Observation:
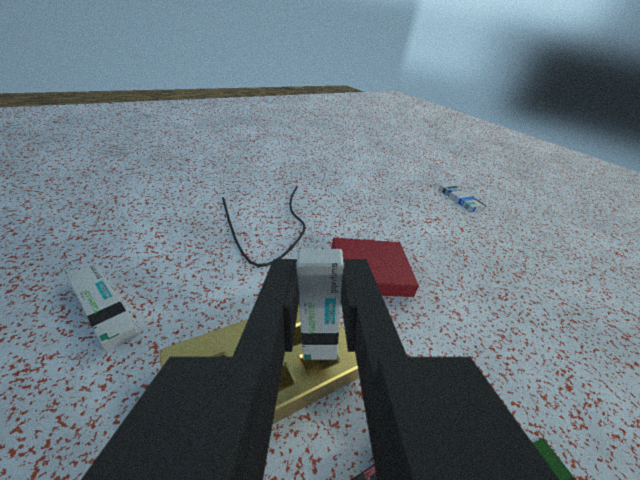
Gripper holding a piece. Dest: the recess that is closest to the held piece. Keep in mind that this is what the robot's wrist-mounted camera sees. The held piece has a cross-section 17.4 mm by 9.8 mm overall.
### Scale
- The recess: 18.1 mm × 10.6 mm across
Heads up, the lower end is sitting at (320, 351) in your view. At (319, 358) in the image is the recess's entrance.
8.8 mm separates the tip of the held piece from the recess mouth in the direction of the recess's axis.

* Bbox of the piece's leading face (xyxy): [304, 344, 335, 358]
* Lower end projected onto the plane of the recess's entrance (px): (317, 360)

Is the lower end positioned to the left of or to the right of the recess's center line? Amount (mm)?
Left, 1 mm

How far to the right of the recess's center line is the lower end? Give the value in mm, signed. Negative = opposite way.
-1

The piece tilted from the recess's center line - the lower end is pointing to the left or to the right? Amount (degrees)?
Right, 7.4°

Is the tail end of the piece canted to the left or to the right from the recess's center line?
Left

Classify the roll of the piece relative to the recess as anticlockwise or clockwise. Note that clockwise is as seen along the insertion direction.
Clockwise

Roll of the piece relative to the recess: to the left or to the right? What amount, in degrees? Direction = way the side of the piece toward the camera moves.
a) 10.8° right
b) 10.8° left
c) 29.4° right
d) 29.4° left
d

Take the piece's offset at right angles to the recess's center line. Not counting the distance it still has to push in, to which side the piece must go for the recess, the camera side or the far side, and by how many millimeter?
To the far side, 1 mm.

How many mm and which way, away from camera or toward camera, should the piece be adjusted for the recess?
1 mm away from the camera.
